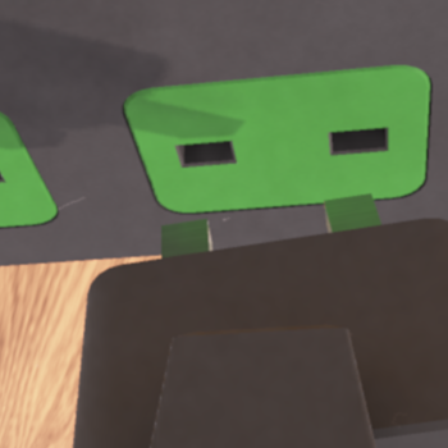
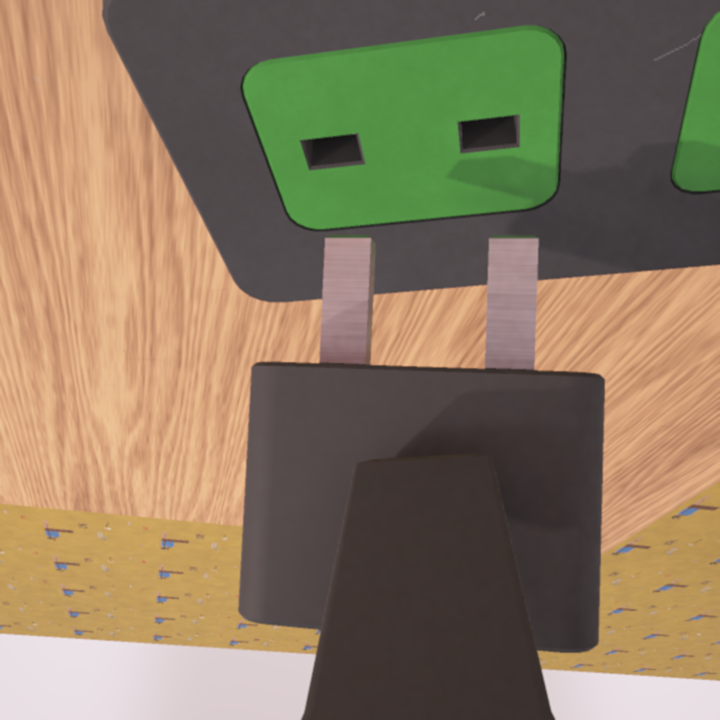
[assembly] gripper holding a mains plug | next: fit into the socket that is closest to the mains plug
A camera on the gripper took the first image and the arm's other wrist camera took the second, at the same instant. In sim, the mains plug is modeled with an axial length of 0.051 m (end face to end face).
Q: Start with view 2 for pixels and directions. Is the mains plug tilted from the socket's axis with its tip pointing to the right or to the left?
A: right
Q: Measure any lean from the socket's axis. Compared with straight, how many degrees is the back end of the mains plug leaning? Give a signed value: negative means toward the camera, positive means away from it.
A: +27°
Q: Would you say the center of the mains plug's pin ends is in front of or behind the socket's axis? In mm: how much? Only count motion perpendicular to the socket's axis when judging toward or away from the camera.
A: 3.7 mm behind
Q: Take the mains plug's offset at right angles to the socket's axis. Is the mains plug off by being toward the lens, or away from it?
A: Away from the lens, 3.7 mm.
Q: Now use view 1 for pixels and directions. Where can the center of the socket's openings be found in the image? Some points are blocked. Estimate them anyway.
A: [281, 148]
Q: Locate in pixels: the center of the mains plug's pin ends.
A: [266, 219]
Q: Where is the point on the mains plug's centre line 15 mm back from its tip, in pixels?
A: [277, 286]
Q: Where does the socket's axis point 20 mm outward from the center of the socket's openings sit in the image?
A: [286, 271]
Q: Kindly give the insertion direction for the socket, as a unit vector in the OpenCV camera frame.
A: [0.01, -0.86, 0.52]
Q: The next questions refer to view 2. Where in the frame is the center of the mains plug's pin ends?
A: [430, 237]
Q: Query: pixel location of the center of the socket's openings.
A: [410, 143]
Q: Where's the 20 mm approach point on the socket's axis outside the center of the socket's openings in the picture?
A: [412, 256]
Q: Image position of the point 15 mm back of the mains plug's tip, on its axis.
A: [426, 348]
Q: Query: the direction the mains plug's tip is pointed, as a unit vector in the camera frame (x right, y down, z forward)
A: [0.04, -1.00, 0.07]
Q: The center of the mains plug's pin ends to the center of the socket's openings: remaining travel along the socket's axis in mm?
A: 14.0 mm
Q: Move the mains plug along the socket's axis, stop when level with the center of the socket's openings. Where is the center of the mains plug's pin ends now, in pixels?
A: [428, 161]
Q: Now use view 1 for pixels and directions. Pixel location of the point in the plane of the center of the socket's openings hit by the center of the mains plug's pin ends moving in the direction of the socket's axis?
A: [264, 134]
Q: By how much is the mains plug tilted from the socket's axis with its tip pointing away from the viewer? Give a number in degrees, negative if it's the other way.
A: 27
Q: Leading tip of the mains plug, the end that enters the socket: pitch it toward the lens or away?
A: Toward the lens
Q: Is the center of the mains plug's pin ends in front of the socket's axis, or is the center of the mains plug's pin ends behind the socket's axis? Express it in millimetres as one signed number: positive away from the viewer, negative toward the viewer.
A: -3.7
